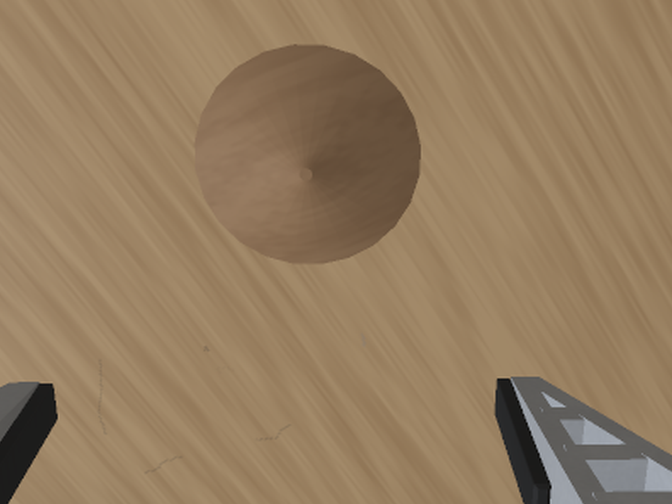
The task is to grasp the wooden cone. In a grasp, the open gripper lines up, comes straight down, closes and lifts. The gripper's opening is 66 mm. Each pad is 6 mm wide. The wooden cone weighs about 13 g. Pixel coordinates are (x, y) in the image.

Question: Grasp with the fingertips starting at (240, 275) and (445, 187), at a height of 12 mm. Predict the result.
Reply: The fingers miss it, and close on air.
